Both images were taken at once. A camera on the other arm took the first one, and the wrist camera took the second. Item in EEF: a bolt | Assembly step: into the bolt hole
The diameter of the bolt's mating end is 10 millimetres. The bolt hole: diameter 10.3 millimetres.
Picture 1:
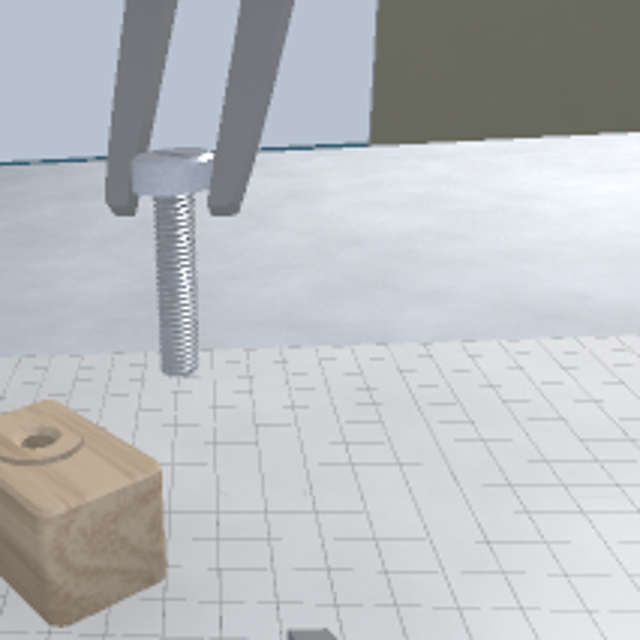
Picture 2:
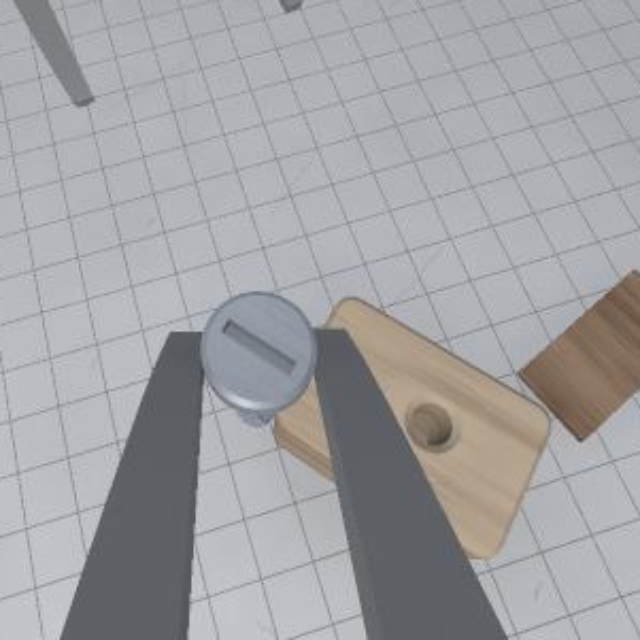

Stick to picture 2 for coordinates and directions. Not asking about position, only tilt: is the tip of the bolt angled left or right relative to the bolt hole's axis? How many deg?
0°
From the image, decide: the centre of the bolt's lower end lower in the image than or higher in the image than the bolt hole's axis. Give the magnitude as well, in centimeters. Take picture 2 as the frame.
Higher, 0.06 cm
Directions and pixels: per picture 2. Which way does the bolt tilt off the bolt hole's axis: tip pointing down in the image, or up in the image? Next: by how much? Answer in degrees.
0°
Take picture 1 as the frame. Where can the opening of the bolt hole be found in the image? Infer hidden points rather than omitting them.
[37, 436]
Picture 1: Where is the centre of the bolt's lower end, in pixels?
[179, 370]
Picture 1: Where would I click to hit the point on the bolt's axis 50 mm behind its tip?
[172, 172]
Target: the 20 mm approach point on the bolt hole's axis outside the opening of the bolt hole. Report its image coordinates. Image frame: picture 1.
[29, 374]
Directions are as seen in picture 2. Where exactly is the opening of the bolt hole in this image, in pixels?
[433, 422]
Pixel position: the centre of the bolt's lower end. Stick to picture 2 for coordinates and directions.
[256, 404]
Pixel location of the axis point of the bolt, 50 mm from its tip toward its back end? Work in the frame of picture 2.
[258, 352]
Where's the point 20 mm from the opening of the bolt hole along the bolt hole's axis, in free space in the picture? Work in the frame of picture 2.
[451, 409]
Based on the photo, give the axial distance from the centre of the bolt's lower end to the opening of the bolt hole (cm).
2.56 cm
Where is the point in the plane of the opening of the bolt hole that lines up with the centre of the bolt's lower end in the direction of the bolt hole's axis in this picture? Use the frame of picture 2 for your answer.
[255, 421]
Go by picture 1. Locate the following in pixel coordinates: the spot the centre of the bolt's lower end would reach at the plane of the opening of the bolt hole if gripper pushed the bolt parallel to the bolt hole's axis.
[183, 457]
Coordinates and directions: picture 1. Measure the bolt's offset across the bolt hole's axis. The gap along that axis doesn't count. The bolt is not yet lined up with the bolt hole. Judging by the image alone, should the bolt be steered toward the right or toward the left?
Toward the left
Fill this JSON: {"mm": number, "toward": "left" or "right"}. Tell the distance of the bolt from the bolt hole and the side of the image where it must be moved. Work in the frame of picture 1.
{"mm": 40.4, "toward": "left"}
